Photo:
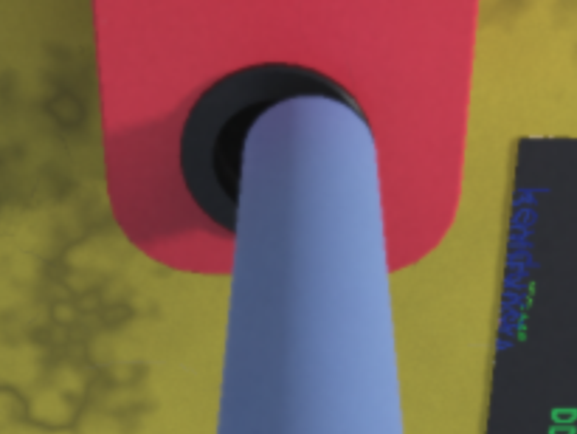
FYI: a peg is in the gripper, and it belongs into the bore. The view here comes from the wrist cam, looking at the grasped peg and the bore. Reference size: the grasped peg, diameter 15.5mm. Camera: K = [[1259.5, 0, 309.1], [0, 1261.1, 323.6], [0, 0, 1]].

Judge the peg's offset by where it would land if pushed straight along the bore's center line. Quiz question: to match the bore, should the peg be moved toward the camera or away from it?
Away from it
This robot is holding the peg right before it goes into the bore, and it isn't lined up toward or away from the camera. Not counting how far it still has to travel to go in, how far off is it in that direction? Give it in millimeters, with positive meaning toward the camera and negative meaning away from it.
+2.3 mm
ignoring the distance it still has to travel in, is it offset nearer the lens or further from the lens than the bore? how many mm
nearer the lens, 2.3 mm
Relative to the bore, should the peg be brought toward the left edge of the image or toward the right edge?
It should be brought toward the left edge.
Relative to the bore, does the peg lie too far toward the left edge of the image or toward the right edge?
It lies too far toward the right edge.
